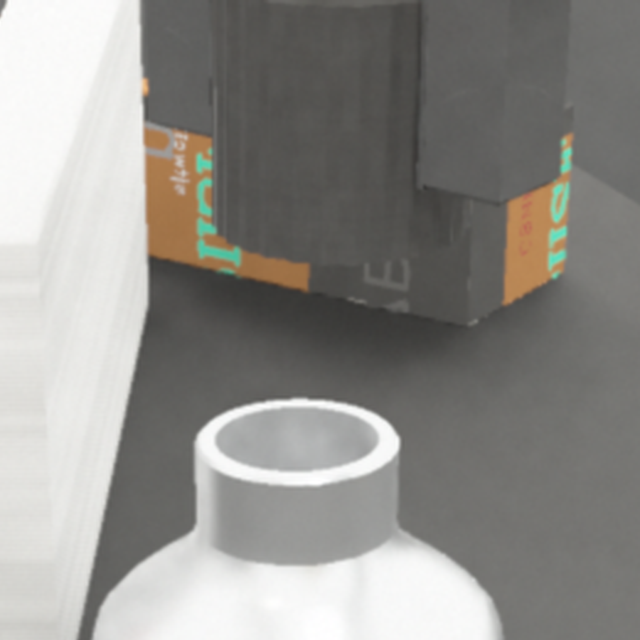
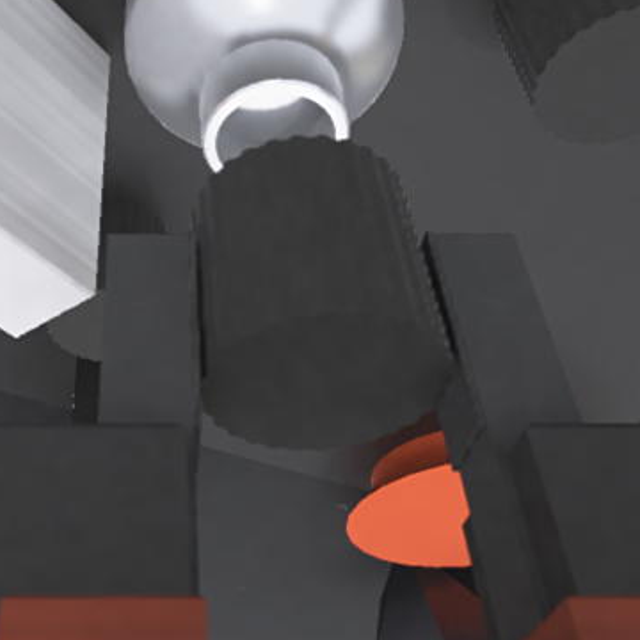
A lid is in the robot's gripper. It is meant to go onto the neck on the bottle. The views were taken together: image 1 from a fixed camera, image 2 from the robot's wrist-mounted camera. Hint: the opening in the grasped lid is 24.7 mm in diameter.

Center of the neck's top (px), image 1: x=296, y=438
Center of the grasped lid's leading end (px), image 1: x=339, y=222
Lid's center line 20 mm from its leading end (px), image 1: x=344, y=43
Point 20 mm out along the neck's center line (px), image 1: x=297, y=273
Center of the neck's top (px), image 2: x=275, y=141
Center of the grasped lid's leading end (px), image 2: x=296, y=217
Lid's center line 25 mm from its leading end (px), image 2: x=321, y=370
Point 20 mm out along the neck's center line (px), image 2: x=287, y=233
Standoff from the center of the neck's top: 24 mm
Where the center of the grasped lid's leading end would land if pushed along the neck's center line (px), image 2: x=280, y=105
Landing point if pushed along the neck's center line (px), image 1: x=337, y=418
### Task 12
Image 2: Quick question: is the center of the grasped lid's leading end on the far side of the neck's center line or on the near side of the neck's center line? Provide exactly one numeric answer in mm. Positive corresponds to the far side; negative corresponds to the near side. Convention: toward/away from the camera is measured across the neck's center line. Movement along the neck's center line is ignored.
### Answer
-7
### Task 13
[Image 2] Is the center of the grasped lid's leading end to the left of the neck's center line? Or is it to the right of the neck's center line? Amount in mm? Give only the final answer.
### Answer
Right, 2 mm
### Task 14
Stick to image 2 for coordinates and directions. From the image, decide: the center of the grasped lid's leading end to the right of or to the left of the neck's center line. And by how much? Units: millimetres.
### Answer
Right, 2 mm
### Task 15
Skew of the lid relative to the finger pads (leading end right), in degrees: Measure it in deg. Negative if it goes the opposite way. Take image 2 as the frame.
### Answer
-1
